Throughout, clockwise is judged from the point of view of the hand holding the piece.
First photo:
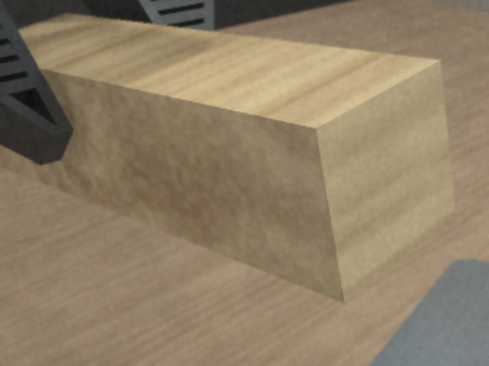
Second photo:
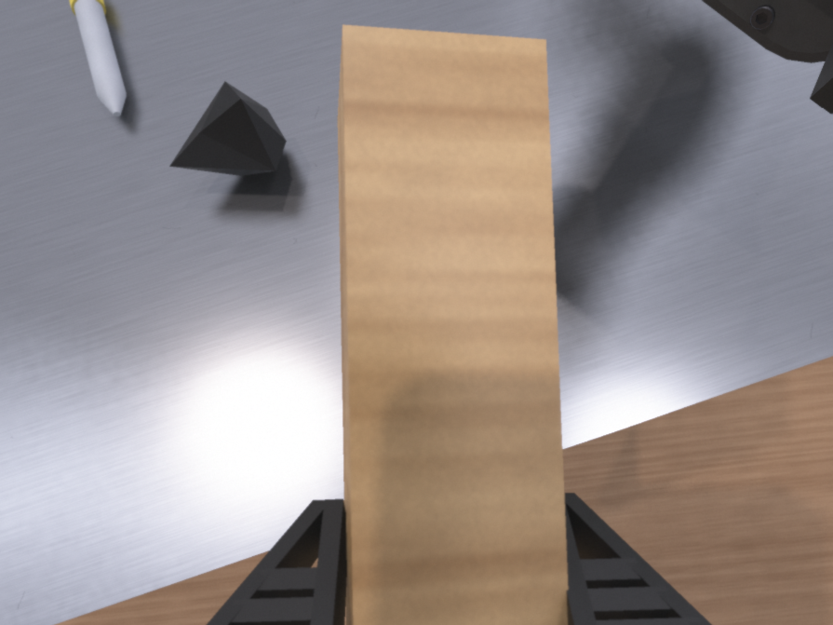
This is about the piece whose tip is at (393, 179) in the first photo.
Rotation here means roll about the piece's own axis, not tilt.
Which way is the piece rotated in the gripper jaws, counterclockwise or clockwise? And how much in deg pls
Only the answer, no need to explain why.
9° clockwise
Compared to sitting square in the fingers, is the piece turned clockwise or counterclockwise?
Clockwise
